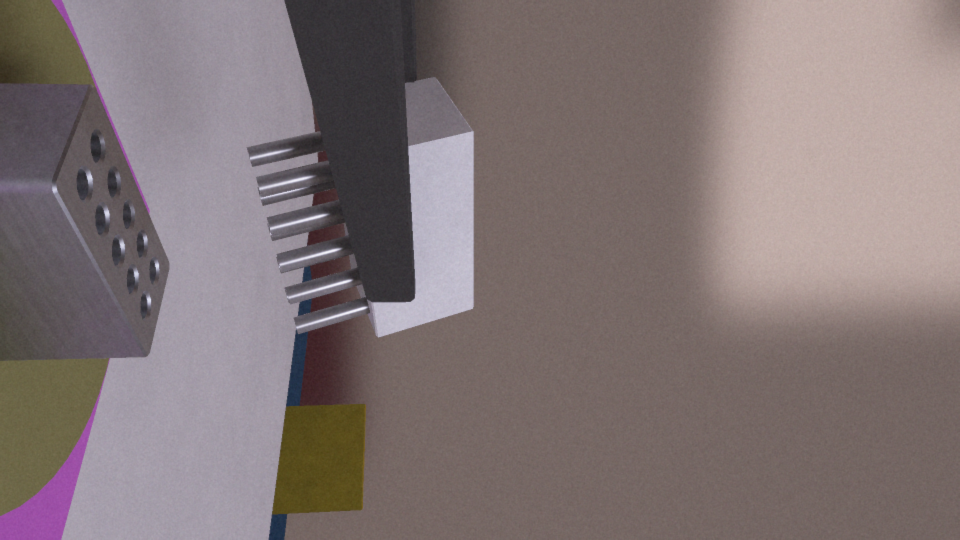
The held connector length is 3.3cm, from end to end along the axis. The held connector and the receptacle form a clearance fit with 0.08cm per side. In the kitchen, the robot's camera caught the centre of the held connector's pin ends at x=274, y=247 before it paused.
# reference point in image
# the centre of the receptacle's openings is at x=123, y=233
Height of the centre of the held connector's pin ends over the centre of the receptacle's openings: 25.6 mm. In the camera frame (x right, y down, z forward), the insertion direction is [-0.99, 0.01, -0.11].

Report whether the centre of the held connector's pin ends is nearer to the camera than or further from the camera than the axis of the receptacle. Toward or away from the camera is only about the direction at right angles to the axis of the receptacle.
nearer
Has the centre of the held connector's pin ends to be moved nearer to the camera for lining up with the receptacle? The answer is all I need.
no
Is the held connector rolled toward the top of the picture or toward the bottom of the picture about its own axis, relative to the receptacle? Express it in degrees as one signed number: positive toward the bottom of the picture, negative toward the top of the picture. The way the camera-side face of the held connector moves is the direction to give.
-7.8
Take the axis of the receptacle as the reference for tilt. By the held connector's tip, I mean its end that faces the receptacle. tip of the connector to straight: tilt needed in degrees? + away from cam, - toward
+10.9°
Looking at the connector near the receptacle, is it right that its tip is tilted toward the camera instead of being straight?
Yes
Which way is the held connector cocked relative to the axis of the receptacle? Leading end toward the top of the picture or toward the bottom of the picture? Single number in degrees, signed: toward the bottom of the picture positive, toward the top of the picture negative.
+14.3
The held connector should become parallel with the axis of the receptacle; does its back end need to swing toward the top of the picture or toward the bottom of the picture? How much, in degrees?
14.3° down
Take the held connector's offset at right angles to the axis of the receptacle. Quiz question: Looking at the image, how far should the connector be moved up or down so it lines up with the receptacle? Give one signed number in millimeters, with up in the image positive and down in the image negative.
+2.7 mm
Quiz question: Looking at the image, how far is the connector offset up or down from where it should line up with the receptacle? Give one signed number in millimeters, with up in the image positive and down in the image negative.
-2.7 mm
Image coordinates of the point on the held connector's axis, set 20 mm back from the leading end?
x=388, y=218
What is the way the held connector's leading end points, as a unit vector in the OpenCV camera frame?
[-0.92, 0.27, -0.27]
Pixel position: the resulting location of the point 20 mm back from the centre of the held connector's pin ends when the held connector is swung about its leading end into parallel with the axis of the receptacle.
x=393, y=246
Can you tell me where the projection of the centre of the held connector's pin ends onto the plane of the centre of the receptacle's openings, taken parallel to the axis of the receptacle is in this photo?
x=114, y=249
